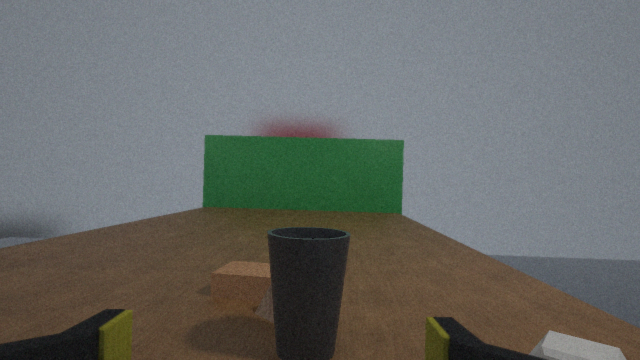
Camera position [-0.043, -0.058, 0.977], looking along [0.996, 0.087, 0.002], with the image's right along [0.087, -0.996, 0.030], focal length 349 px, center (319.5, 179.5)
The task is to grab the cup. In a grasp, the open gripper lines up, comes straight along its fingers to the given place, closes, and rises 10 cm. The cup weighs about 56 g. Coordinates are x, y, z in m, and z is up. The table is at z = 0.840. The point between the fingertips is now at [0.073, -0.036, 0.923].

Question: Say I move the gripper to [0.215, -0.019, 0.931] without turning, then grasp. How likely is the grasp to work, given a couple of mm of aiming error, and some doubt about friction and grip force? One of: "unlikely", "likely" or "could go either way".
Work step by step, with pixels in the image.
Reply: Open fingertips: [229, 240] and [360, 244]
Their height above the table: 0.091 m
Way in: clear.
The fingers overlap it by 0.012 m from their tips.
They only catch its edge, so the first finger pushes it aside.
Answer: unlikely
